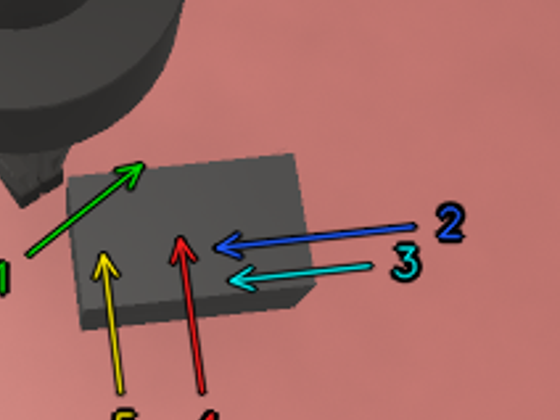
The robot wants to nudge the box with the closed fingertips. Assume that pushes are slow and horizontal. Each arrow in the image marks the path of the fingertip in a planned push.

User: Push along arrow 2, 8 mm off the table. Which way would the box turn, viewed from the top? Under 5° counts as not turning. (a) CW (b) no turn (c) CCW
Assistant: b
